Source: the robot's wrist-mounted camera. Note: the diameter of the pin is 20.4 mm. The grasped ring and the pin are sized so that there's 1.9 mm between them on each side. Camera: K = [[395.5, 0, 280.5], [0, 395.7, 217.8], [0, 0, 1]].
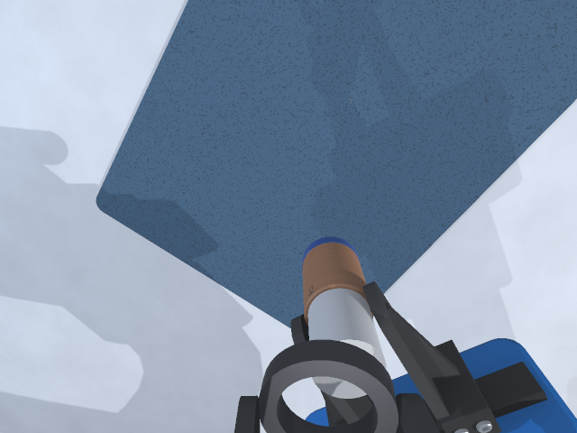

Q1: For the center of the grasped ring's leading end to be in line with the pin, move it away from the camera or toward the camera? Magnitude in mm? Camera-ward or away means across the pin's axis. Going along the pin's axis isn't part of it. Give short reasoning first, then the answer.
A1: Leading end at x=327, y=391, pin at x=348, y=370
Gap along the axis ≈ 6.6 mm
Pushed straight on, it lands at x=325, y=372
Its miss has a component of 0.4 px away from the camera
Scale that way ≈ 2.88 px/mm
Offset = 0.4 / 2.88 = 0.1 mm
Final answer: Toward, 0.1 mm
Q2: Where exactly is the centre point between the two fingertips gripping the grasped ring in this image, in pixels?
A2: x=326, y=408
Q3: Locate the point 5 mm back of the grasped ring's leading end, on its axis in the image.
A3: x=326, y=407
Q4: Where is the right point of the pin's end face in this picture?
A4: x=386, y=366
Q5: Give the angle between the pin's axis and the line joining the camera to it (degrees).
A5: 43°
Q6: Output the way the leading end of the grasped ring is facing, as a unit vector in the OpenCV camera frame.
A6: [0.14, -0.37, 0.92]
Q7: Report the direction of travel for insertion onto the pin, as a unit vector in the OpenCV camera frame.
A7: [0.03, -0.37, 0.93]
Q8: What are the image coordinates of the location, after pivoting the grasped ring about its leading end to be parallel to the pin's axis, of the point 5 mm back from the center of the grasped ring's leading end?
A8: x=328, y=407
